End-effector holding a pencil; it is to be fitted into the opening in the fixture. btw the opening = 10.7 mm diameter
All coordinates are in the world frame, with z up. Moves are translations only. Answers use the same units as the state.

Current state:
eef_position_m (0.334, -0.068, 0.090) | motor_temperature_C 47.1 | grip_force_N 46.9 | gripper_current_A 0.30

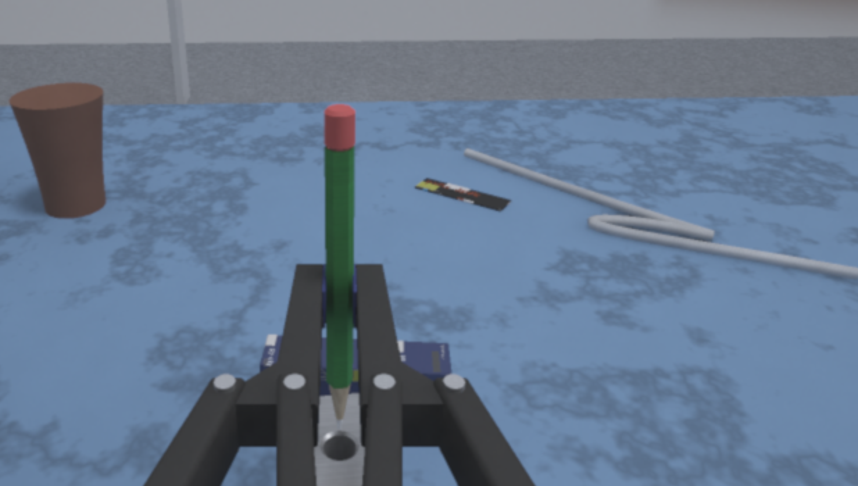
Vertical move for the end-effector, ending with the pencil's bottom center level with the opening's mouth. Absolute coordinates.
(0.334, -0.068, 0.082)
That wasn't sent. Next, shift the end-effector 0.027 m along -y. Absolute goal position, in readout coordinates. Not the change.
(0.334, -0.095, 0.090)
